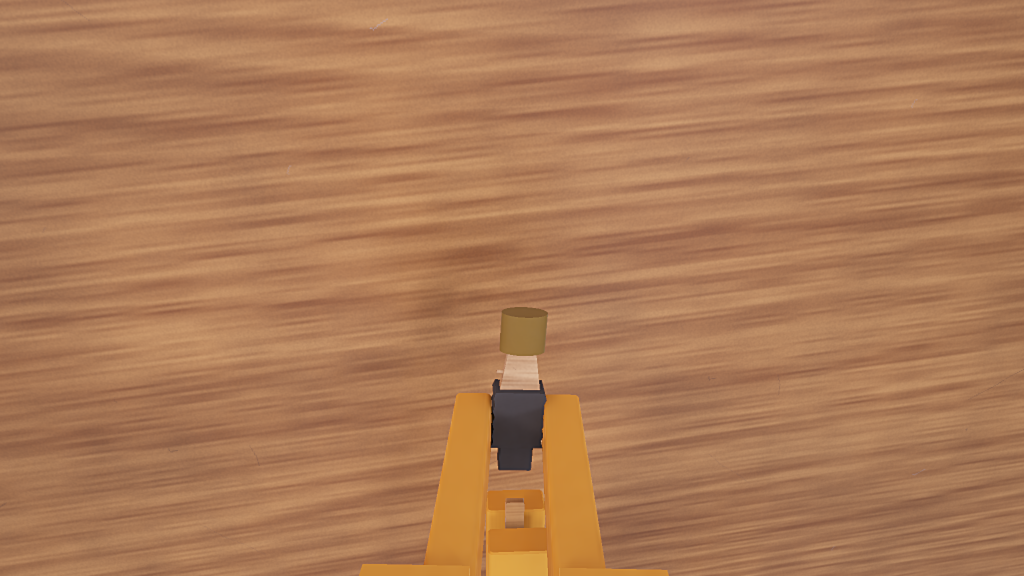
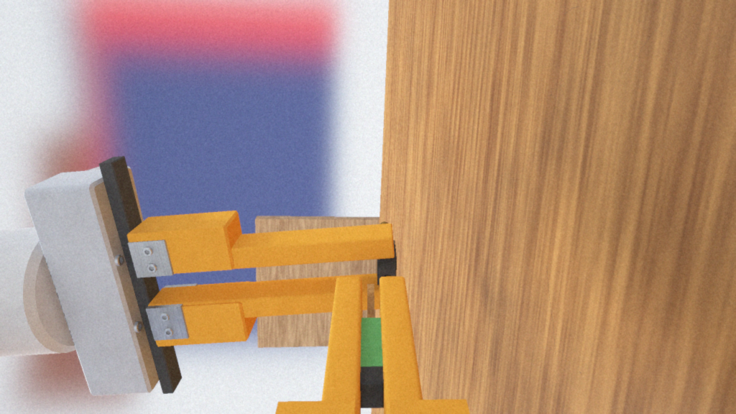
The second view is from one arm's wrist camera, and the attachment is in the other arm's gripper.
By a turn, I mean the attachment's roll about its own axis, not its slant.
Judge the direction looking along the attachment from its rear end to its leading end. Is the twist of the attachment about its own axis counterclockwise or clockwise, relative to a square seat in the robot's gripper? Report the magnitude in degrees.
Counterclockwise, 4.9 degrees

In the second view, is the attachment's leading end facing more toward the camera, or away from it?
Toward
